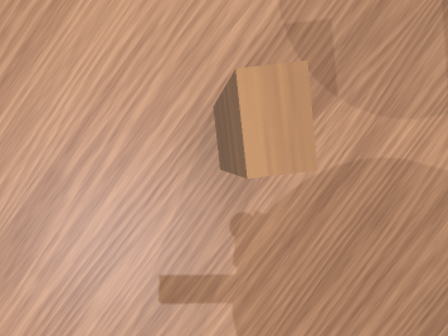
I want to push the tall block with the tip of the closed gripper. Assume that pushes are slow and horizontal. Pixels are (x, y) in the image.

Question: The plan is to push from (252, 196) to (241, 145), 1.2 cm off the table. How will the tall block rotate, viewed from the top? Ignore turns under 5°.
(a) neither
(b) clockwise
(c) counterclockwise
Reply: a
